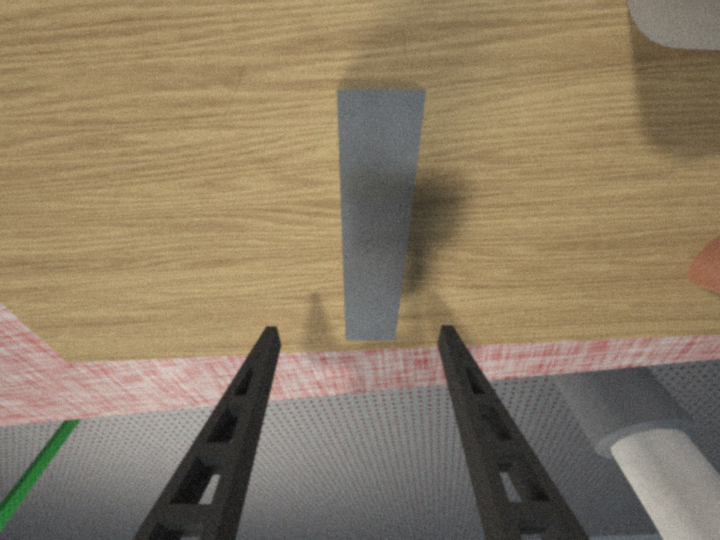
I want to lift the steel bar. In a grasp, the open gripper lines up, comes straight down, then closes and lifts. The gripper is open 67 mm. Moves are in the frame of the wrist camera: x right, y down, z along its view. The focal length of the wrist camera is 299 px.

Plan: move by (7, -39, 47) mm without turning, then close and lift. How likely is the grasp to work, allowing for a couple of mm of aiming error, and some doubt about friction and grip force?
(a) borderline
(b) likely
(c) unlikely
b

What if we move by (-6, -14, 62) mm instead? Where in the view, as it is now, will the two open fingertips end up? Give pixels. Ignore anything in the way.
(295, 292) and (402, 291)

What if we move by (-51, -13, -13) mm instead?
(134, 309) and (312, 308)

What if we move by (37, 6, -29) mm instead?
(370, 373) and (577, 371)

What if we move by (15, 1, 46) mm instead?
(326, 319) and (443, 318)

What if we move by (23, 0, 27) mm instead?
(338, 324) and (470, 323)

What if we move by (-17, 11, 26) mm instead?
(260, 345) and (393, 344)

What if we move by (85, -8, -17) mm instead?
(501, 323) and (686, 322)
